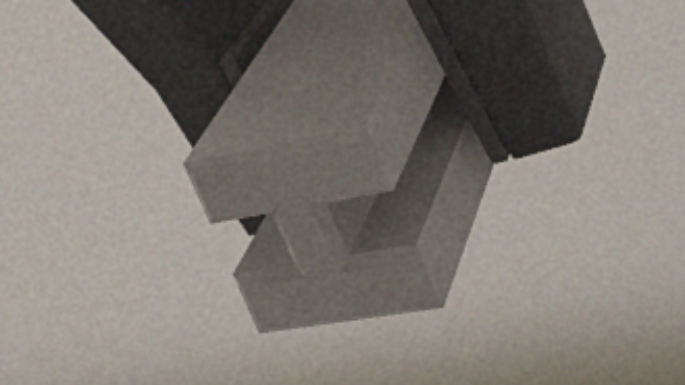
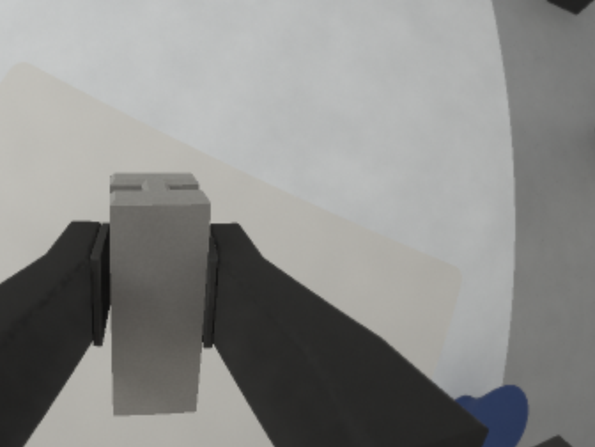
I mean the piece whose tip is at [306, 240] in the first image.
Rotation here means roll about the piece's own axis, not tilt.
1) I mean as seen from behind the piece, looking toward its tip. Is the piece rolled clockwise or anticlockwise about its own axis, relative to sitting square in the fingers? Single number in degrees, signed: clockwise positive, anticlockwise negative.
-6
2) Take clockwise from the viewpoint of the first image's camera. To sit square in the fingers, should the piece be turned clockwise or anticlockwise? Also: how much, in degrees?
Anticlockwise, 6°
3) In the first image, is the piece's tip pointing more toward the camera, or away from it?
Toward
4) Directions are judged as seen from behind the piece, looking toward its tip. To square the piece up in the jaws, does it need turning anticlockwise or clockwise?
Clockwise
